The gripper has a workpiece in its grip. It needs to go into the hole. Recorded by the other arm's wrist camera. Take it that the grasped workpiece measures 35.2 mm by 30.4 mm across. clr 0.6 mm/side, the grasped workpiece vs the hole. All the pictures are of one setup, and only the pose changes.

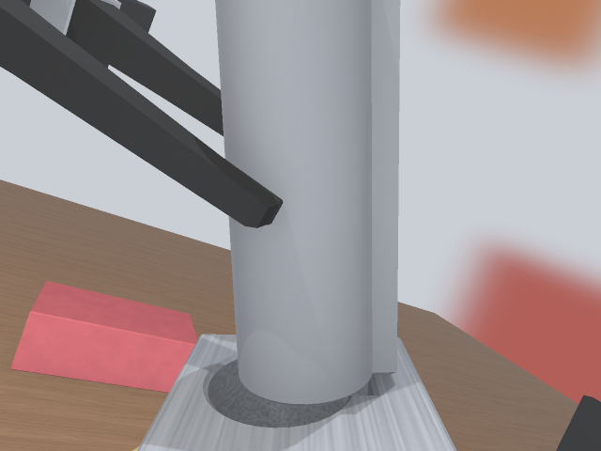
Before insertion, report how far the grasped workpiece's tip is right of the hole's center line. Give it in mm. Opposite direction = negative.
5.9

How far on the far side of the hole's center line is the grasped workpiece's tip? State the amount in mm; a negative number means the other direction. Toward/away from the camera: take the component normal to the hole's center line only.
2.4

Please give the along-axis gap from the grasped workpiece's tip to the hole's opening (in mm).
0.8 mm

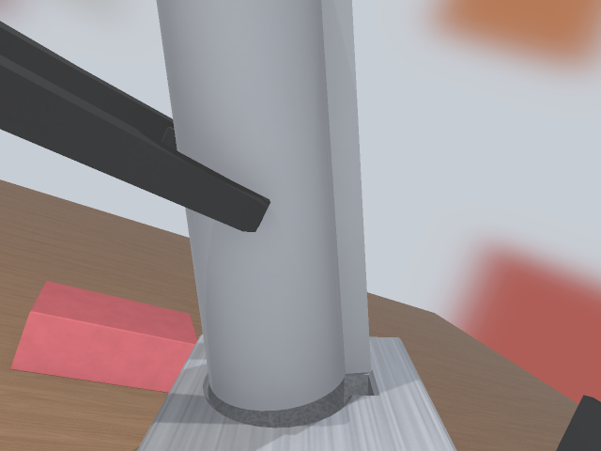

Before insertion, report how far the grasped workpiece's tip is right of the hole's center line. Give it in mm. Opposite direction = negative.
-0.1

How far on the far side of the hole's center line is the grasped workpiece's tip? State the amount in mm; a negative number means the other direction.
0.1

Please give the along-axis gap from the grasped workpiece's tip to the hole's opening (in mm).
1.5 mm

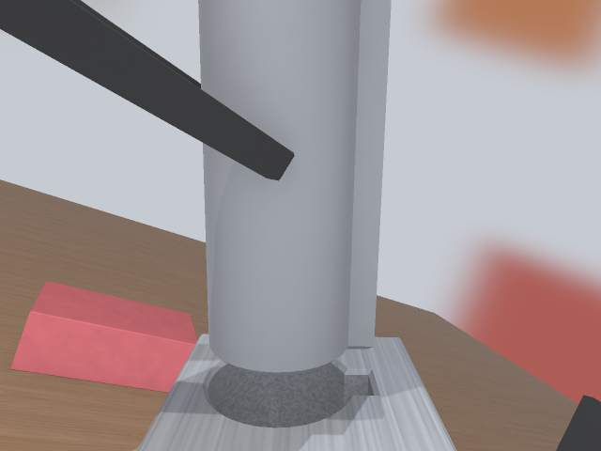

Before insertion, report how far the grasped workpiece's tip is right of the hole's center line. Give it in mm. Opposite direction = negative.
0.0

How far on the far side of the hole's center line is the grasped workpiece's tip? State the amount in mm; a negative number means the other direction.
0.0

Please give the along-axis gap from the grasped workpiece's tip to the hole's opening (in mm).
9.1 mm

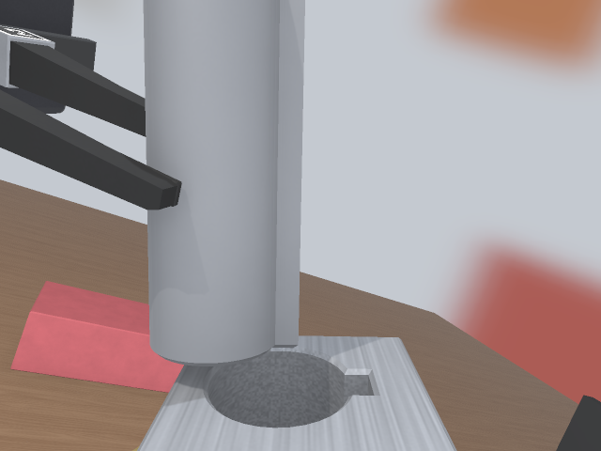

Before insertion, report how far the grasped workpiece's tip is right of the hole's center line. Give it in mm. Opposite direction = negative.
-14.6

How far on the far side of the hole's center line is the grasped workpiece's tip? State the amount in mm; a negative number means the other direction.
11.3

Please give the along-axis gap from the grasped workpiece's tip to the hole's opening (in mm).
4.3 mm

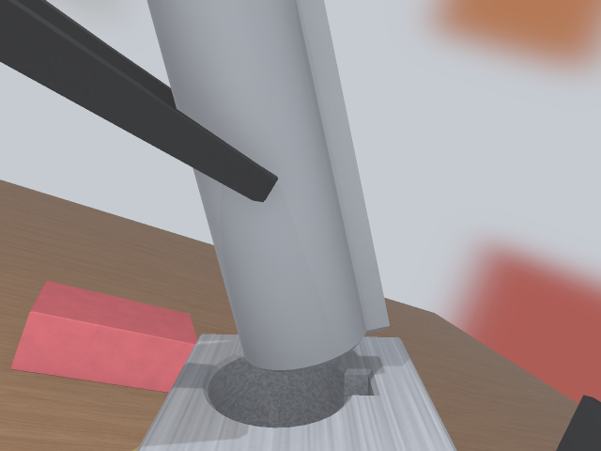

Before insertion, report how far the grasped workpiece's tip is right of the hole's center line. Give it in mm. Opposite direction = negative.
6.1

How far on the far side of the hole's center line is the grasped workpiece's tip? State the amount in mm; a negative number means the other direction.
9.1

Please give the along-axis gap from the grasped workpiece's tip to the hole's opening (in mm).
5.2 mm

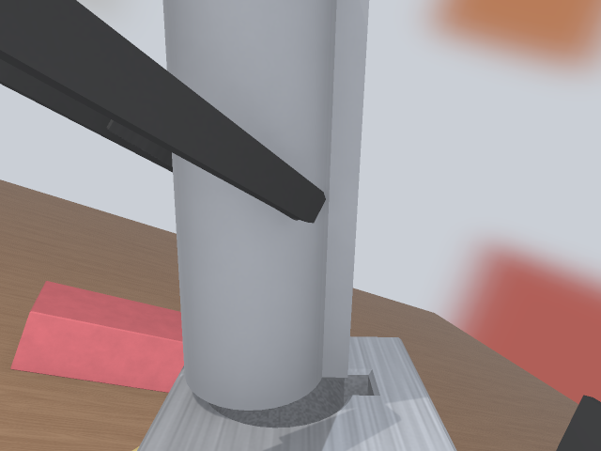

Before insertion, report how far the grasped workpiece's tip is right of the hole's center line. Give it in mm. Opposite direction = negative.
-5.3

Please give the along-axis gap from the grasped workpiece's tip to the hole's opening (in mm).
2.6 mm

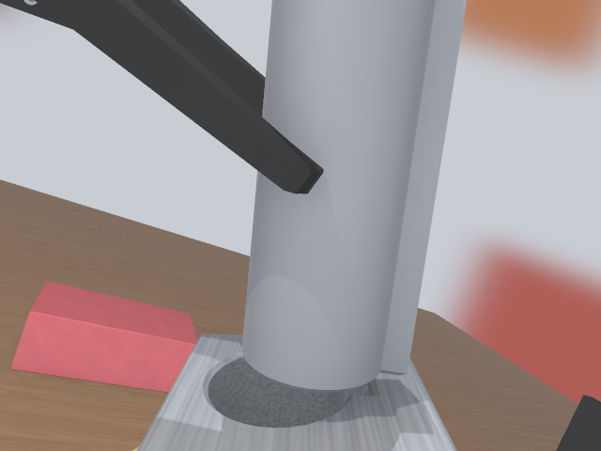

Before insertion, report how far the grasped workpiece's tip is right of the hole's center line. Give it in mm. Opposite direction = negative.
7.0

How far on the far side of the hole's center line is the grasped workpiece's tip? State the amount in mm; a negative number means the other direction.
-1.1

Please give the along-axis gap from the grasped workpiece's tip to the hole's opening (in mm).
6.0 mm

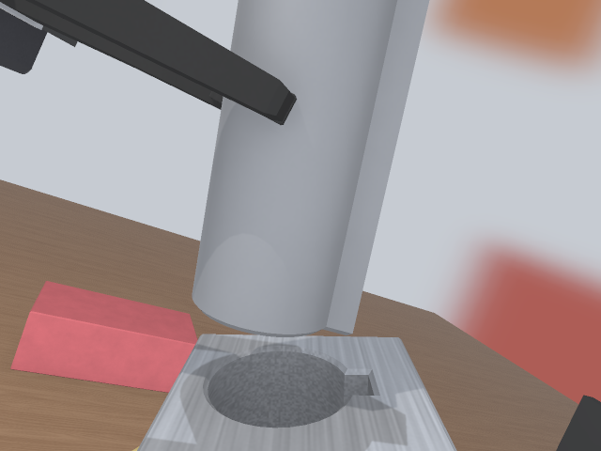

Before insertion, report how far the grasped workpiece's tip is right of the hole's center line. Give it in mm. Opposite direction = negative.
-3.8

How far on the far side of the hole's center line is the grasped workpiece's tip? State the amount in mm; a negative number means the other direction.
0.6

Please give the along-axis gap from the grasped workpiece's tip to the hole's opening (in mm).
16.8 mm
